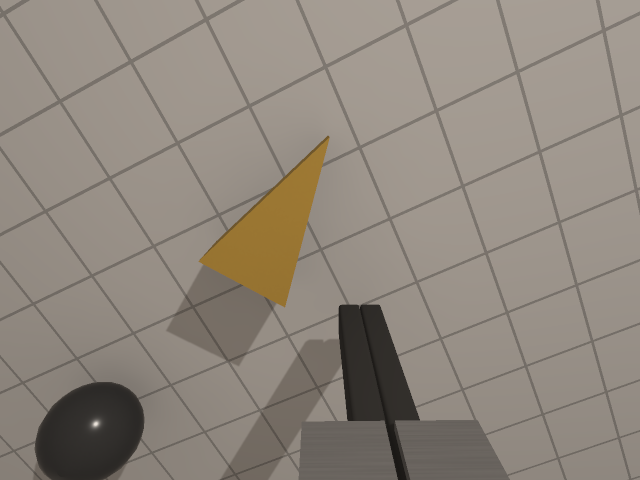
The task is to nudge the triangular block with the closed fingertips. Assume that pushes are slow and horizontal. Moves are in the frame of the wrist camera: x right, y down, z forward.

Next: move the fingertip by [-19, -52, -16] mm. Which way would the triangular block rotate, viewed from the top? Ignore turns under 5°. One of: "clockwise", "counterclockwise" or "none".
counterclockwise

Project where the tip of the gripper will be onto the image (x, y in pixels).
[305, 171]

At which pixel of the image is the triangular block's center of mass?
[273, 230]

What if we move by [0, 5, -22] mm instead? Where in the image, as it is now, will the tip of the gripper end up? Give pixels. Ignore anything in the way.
[366, 351]
